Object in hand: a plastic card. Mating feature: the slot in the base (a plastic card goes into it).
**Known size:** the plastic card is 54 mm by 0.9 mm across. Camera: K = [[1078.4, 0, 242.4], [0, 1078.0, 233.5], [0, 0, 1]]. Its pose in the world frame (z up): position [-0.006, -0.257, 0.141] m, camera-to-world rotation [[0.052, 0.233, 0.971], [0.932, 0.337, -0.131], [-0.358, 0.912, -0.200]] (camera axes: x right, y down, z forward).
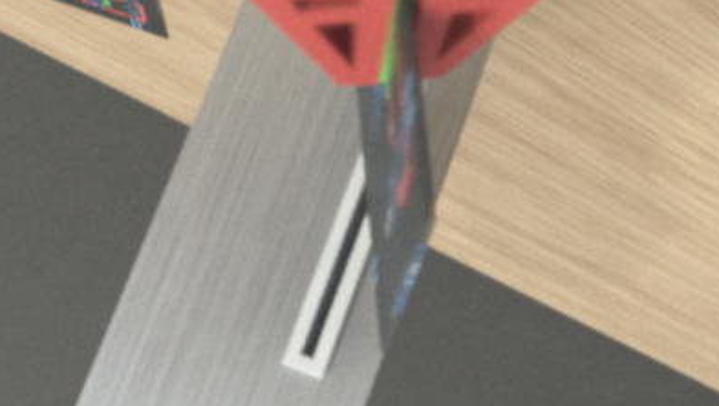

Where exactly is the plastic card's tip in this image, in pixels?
(368, 196)

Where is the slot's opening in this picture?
(362, 204)

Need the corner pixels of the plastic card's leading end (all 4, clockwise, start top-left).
(353, 58), (358, 57), (385, 344), (379, 344)

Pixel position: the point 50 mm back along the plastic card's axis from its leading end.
(383, 87)

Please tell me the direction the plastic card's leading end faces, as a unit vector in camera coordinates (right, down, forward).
[0.08, 0.24, 0.97]

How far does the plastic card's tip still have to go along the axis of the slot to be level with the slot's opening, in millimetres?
0 mm

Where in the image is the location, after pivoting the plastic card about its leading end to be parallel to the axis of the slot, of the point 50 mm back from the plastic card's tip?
(393, 90)

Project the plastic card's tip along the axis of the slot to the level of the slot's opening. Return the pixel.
(368, 197)

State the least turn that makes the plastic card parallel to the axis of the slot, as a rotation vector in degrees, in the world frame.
[0, 0, -1]

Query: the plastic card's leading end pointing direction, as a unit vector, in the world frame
[1.00, 0.03, 0.00]

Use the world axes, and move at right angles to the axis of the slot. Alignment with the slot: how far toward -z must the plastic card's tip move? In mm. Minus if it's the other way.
-2

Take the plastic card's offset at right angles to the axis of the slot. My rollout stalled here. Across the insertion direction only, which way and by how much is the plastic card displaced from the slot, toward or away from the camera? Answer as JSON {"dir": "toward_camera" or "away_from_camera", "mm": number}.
{"dir": "away_from_camera", "mm": 2}

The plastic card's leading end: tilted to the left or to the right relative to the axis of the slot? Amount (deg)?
right, 1 degree

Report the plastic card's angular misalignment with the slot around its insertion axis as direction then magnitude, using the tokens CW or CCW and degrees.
CCW 24

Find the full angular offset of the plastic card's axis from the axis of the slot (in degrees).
1 degree
